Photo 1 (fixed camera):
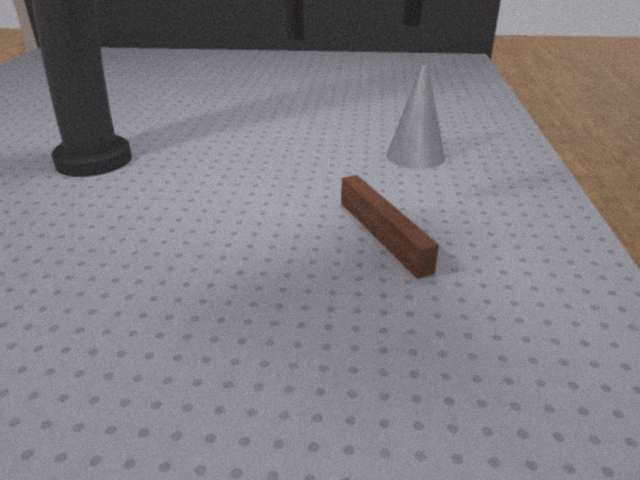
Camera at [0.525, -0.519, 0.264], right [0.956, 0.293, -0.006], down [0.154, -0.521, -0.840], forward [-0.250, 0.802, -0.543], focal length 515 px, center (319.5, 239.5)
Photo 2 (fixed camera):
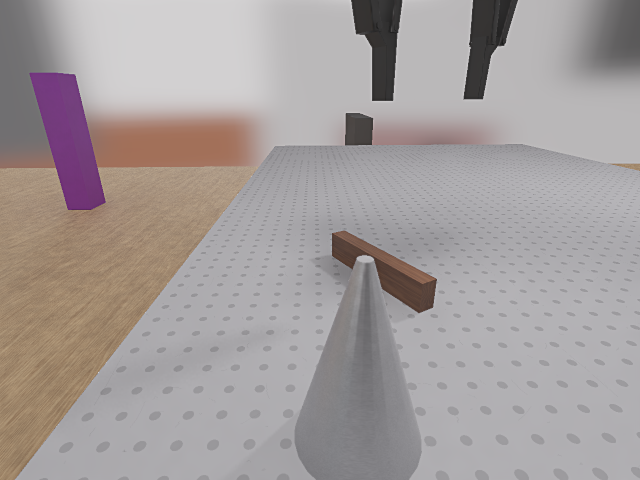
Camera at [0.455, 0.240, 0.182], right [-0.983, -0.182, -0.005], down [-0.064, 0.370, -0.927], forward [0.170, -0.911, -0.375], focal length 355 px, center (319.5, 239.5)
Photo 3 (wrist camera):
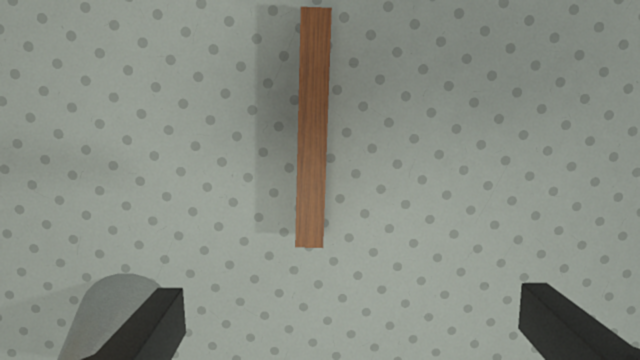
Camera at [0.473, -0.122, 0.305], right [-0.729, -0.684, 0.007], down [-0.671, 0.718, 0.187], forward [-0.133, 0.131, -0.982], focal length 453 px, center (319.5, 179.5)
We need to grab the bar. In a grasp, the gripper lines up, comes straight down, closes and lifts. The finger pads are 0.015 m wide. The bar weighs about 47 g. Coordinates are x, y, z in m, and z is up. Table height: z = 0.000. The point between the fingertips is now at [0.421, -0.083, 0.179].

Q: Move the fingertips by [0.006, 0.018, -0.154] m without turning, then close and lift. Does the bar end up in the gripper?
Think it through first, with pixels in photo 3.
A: Open fingertips: [229, 210] and [386, 208]
Their height above the table: 0.024 m
Way in: clear.
The fingers overlap it by 0.006 m from their tips.
Width at the pads: 0.018 m
Once gripped, the pads press on it head-on.
Weight: about 47 g
Center of mass: [312, 131], 0.049 m horizontally from the middle of where it's gripped
The pads can hold that.
Answer: Yes
